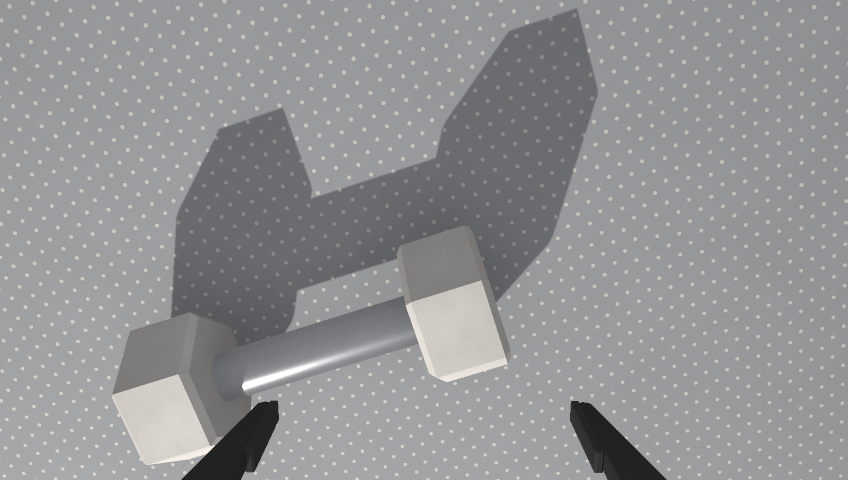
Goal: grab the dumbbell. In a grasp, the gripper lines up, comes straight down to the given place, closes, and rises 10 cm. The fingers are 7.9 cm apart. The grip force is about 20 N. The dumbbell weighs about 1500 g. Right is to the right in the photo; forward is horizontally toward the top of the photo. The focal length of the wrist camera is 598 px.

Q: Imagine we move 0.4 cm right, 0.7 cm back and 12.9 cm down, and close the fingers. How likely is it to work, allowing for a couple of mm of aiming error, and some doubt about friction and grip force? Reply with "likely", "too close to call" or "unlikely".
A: too close to call

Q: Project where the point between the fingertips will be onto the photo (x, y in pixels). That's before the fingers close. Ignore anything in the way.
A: (433, 291)

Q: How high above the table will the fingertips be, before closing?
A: 2.5 cm
